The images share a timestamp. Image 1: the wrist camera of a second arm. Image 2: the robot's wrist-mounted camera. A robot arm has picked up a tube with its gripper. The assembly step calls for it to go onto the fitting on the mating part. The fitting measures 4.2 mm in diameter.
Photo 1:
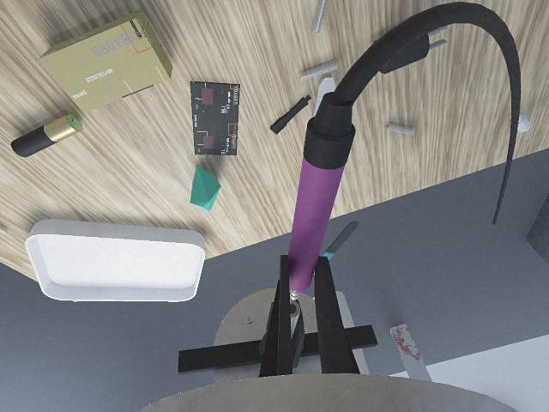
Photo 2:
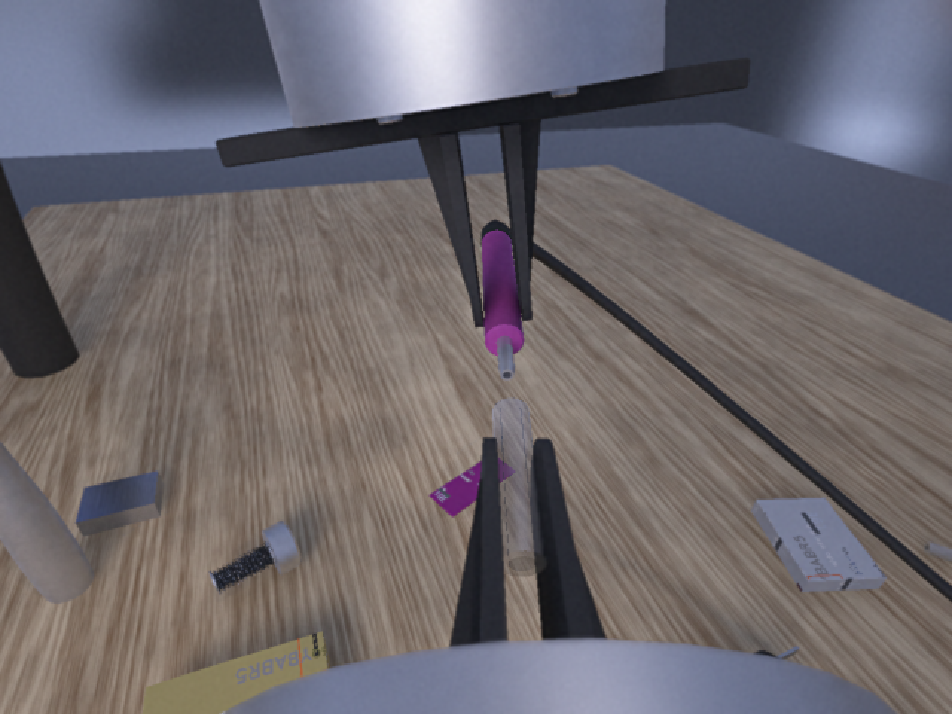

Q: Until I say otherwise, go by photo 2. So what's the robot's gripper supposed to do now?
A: It's lined up and straight, so guide it straight on.
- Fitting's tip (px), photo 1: [294, 296]
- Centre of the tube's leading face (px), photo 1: [291, 308]
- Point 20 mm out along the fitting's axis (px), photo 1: [289, 316]
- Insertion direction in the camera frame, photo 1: [0.05, -0.68, -0.74]
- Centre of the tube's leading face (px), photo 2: [510, 410]
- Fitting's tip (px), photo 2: [507, 375]
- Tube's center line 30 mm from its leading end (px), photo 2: [520, 532]
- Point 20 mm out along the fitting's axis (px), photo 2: [512, 436]
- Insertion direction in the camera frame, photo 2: [0.00, -0.60, 0.80]
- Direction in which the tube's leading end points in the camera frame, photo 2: [0.00, -0.62, 0.78]
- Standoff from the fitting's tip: 1.2 cm
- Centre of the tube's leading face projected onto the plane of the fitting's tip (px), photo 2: [507, 375]
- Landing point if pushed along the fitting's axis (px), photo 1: [294, 296]
